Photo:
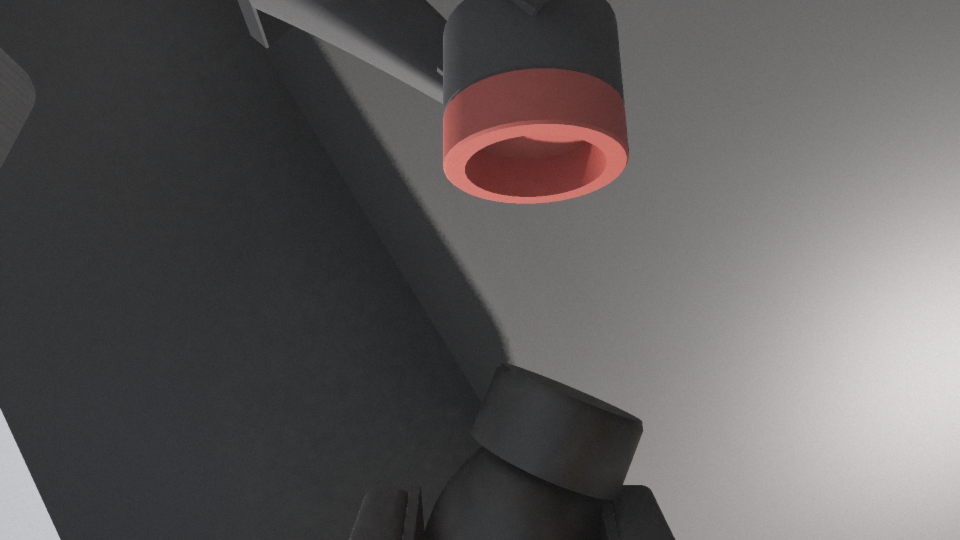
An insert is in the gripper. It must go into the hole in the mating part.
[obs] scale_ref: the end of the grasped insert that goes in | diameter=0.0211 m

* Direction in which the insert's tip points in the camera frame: [0.37, -0.92, 0.07]

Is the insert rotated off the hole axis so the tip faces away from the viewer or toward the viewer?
Toward

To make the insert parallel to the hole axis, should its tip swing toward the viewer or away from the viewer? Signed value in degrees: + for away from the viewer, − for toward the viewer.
9.0
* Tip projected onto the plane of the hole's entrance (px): (557, 164)

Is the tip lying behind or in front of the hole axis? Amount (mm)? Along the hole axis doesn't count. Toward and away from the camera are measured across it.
In front, 1.0 mm
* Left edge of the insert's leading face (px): (502, 362)

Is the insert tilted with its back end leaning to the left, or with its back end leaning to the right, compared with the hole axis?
Left
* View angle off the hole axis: 64.7°
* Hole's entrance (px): (535, 169)
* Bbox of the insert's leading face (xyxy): [502, 363, 641, 421]

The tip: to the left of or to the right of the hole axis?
Right
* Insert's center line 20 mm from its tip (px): (516, 530)
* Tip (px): (570, 391)
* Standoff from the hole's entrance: 33.8 mm
